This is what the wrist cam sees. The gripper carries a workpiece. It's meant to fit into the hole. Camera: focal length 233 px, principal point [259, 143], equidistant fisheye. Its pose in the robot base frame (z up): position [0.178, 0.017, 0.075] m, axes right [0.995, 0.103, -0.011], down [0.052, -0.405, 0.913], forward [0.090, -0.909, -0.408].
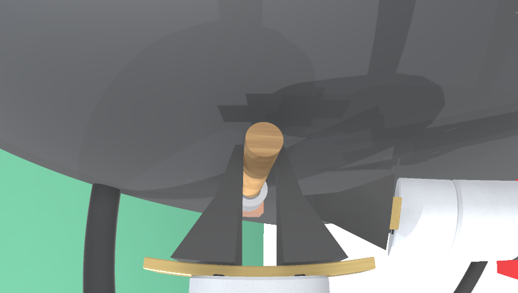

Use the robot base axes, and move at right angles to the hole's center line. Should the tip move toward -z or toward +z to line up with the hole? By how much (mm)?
-z, 0.1 mm
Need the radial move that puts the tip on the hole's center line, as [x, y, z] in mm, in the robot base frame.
[-0.1, 0.0, -0.1]
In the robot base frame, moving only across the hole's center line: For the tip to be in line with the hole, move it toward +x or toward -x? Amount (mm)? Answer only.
-x, 0.1 mm
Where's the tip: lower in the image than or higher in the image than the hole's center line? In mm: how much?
lower, 0.1 mm
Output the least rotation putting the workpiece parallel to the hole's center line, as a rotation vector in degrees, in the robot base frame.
[0, 0, 0]
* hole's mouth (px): [249, 188]
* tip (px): [250, 187]
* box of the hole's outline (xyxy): [238, 178, 260, 199]
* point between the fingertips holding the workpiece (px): [259, 148]
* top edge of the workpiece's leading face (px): [250, 177]
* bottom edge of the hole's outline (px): [249, 199]
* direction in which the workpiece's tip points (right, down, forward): [-0.10, 0.40, 0.91]
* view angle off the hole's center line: 13°
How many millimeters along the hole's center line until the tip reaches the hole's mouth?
Can't tell exactly from nearly end-on: roughly 0 to 13 mm. A side view would settle it.
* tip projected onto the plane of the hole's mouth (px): [250, 188]
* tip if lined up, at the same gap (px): [250, 187]
